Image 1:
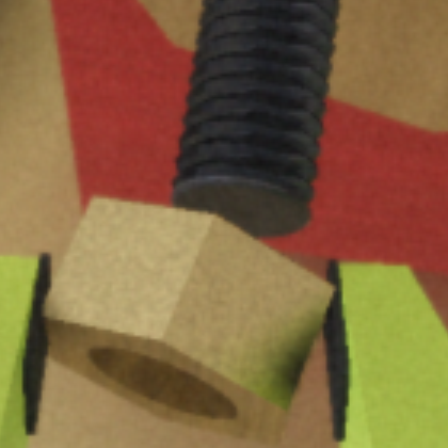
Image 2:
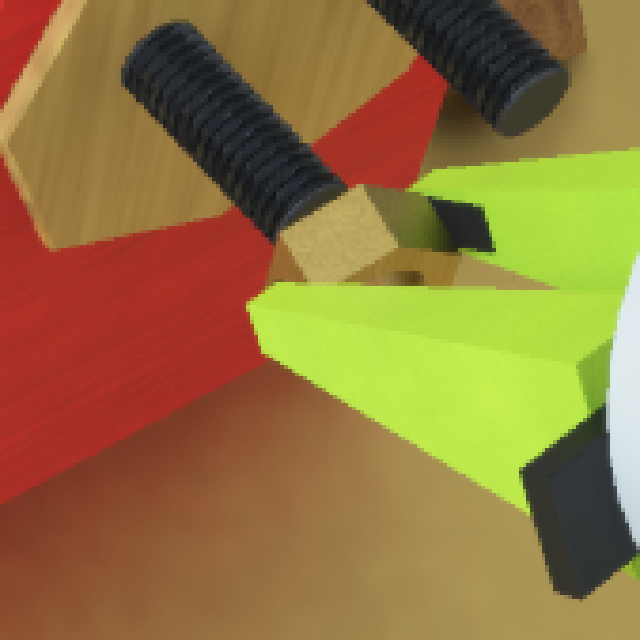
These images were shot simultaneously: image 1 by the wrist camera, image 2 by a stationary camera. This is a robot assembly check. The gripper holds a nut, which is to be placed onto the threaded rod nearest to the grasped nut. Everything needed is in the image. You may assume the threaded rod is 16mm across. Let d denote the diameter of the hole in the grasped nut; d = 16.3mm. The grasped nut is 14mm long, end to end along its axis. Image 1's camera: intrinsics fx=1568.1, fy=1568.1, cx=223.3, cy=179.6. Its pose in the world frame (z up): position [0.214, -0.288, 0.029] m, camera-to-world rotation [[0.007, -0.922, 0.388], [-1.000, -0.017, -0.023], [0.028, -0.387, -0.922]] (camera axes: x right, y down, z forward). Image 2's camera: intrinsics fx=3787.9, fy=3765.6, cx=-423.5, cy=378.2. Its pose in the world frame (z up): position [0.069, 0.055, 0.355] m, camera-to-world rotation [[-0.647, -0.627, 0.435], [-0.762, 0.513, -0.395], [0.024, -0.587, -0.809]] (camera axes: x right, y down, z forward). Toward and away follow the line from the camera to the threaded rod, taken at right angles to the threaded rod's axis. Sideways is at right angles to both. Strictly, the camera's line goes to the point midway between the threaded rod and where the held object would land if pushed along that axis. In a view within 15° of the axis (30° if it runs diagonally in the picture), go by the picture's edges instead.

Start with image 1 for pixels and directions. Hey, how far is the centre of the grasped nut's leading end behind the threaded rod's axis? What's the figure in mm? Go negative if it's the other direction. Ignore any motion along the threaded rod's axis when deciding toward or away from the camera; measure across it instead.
-5
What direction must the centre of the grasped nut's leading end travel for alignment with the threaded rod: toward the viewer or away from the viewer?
Away
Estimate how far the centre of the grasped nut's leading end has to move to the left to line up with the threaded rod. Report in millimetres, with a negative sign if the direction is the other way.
-2
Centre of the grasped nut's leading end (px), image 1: (212, 264)
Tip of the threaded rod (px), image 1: (240, 212)
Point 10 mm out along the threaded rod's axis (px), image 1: (227, 300)
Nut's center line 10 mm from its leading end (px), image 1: (175, 351)
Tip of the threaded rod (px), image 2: (314, 220)
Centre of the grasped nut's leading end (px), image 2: (342, 240)
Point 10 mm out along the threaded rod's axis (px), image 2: (353, 261)
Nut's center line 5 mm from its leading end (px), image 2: (356, 263)
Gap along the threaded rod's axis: 8 mm
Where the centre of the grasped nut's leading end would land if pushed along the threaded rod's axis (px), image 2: (310, 206)
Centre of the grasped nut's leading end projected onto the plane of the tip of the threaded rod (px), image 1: (223, 192)
